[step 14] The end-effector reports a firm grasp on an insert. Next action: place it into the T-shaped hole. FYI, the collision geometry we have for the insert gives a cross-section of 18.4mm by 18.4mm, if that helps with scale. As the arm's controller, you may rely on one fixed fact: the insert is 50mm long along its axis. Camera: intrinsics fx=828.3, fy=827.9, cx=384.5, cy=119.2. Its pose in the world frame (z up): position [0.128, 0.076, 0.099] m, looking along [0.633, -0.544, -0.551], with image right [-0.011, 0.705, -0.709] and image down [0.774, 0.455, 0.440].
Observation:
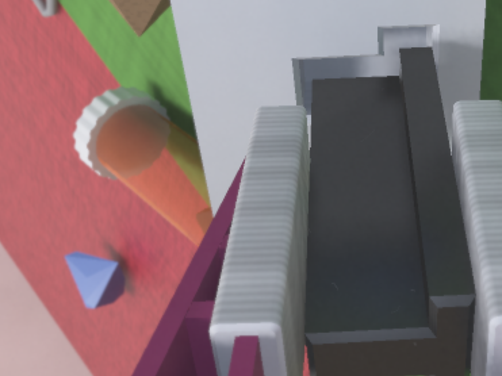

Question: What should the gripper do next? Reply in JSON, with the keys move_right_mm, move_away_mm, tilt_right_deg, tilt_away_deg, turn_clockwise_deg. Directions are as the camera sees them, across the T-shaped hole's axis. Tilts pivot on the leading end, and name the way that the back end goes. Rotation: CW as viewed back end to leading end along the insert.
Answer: {"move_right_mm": -0.8, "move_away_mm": -0.1, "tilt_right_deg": 0, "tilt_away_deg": 0, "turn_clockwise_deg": 0}
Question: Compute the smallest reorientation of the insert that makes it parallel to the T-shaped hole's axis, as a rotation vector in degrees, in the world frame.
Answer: [0, 0, 0]
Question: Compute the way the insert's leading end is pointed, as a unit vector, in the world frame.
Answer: [0.03, -0.74, -0.67]
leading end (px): [372, 95]
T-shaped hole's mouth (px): [366, 88]
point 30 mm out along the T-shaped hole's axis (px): [374, 221]
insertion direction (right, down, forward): [-0.05, -0.61, 0.79]
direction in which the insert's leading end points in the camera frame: [-0.05, -0.61, 0.79]
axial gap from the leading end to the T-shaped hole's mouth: 1.9 mm
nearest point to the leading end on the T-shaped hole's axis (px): [367, 95]
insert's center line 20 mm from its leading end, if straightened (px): [378, 180]
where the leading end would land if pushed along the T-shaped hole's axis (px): [372, 88]
